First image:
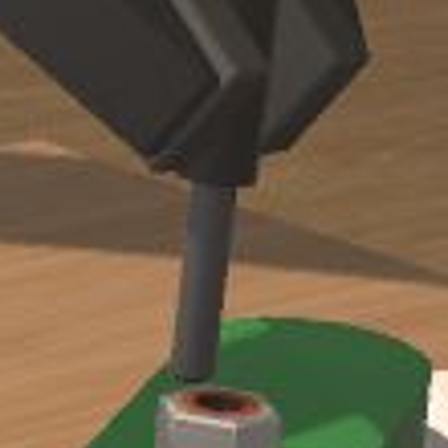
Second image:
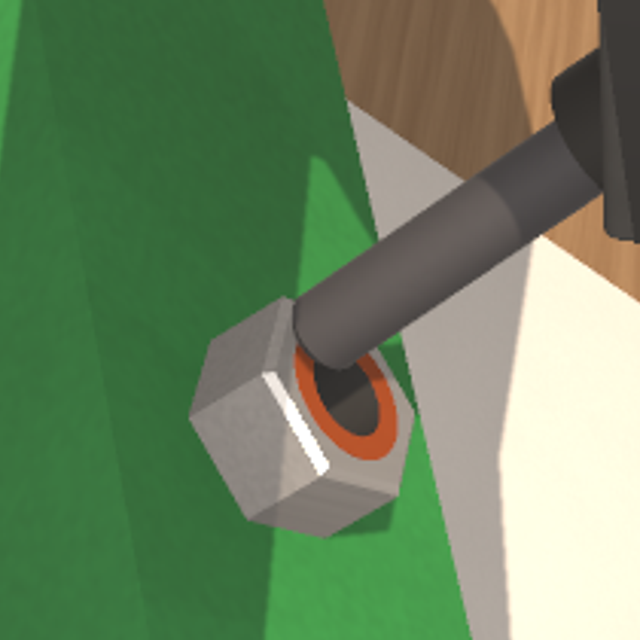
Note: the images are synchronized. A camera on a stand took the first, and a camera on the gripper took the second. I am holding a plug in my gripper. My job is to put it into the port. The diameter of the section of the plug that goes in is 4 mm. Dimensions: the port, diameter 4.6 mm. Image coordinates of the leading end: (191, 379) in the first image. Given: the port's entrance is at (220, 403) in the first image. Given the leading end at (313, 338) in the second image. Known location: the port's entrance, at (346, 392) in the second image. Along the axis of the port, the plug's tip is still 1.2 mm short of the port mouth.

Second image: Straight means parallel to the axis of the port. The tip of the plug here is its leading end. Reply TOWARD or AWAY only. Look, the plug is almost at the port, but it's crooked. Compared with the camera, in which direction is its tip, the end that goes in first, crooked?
TOWARD

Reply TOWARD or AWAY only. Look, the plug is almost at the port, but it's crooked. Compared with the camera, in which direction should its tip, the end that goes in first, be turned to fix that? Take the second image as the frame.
AWAY

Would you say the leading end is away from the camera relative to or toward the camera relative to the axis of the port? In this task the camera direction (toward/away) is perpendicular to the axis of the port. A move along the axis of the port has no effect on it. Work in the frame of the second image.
Toward

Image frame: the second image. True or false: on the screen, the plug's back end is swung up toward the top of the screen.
True

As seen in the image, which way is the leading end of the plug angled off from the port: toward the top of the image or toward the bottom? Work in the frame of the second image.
bottom

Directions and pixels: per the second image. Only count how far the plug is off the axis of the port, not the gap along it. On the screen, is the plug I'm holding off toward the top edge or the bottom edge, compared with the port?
top

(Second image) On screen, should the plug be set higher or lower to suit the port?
lower
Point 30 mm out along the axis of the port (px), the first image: (254, 67)
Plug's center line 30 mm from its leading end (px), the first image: (232, 41)
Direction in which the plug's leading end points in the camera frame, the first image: [-0.12, 0.99, 0.13]
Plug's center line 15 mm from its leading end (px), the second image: (553, 174)
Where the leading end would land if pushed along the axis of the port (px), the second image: (295, 349)
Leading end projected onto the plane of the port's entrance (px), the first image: (189, 392)

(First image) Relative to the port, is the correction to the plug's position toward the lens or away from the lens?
Toward the lens

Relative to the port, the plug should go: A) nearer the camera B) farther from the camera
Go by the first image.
A
